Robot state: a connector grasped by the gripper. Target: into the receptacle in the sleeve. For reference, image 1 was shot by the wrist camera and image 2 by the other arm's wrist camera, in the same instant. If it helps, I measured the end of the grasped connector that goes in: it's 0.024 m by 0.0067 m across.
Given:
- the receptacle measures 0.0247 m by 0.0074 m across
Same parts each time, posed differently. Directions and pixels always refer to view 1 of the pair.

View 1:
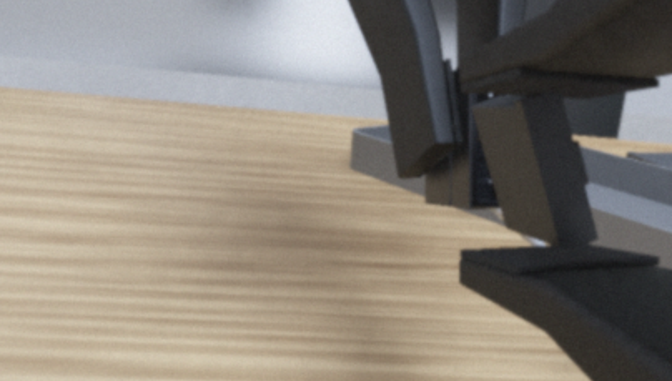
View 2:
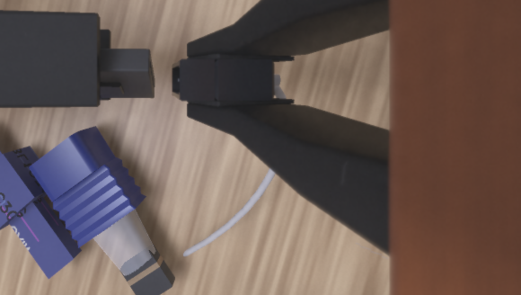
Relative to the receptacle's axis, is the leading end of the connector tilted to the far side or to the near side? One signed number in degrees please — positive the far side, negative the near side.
1

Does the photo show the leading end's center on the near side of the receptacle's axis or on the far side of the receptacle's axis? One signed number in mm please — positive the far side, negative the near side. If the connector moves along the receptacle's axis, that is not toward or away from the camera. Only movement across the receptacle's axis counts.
-1.6

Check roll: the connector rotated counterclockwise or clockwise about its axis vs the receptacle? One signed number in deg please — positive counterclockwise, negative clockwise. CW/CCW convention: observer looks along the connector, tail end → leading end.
20

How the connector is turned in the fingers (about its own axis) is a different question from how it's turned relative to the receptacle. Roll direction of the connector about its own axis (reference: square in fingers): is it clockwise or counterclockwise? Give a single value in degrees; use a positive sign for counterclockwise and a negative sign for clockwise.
20
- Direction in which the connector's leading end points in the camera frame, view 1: [-0.38, -0.08, 0.92]
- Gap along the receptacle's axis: 6.3 mm

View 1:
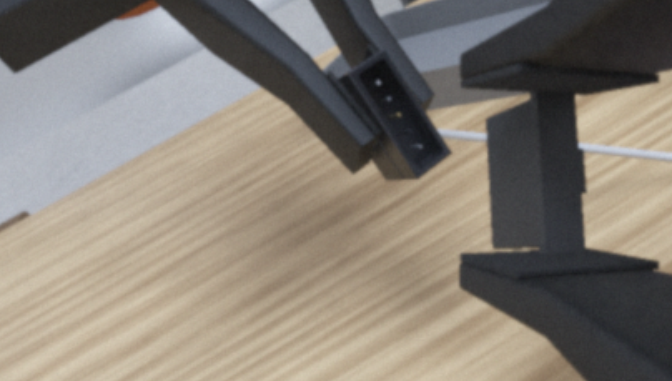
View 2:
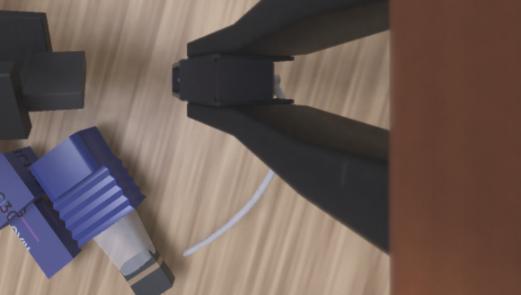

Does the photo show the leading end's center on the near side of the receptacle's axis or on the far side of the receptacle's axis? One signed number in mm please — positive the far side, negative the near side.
7.5

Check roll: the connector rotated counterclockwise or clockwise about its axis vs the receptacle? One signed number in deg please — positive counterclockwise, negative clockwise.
-35

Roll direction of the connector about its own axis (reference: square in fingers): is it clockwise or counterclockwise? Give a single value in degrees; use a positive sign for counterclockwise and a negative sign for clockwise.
0
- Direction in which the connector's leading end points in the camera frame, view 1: [-0.37, 0.13, 0.92]
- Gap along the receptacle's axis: 28.0 mm

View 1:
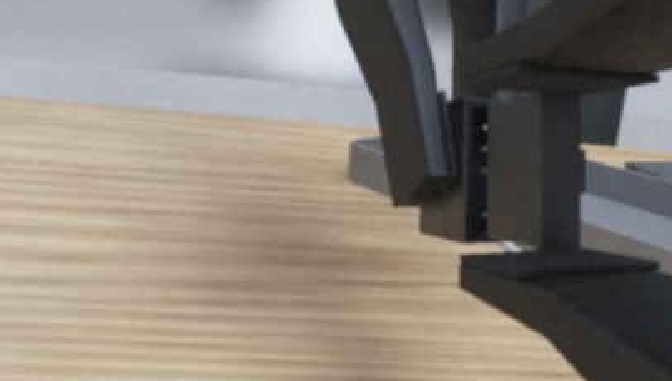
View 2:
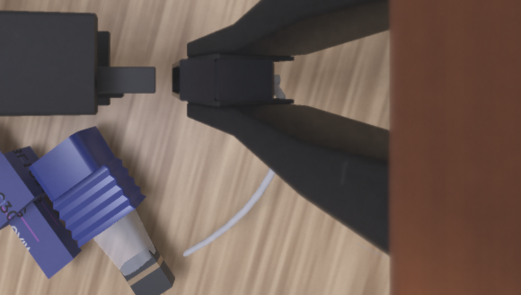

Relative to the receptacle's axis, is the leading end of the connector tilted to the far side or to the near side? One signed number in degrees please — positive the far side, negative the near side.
0

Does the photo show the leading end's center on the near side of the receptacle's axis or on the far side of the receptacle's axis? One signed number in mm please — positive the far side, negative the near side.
0.0

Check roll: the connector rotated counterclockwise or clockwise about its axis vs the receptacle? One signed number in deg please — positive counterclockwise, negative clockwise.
0

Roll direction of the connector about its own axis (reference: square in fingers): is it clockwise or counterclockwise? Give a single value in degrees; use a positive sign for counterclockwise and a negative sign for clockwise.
0
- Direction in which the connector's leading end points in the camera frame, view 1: [-0.39, 0.01, 0.92]
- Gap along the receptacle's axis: 5.9 mm

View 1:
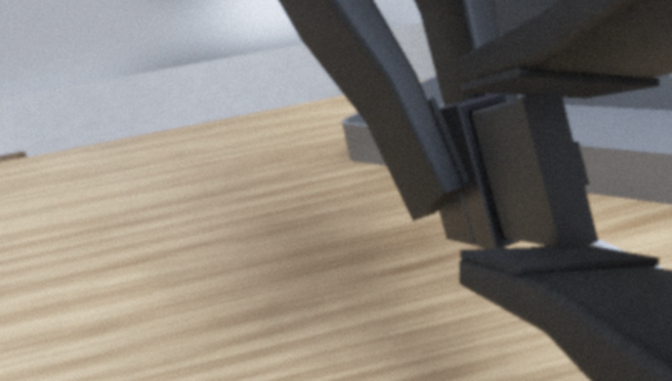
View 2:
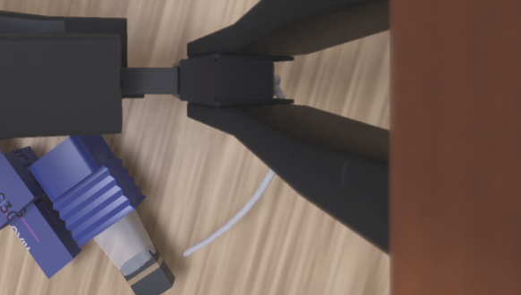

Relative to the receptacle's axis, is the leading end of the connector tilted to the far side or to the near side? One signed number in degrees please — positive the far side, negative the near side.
0

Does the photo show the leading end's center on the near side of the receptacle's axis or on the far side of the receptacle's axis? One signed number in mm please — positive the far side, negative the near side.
0.2

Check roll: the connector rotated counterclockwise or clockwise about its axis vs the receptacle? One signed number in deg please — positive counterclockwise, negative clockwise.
0

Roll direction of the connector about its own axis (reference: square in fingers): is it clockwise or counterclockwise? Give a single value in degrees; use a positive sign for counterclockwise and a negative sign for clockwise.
17
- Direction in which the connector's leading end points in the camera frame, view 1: [-0.39, 0.01, 0.92]
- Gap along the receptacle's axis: 0.2 mm
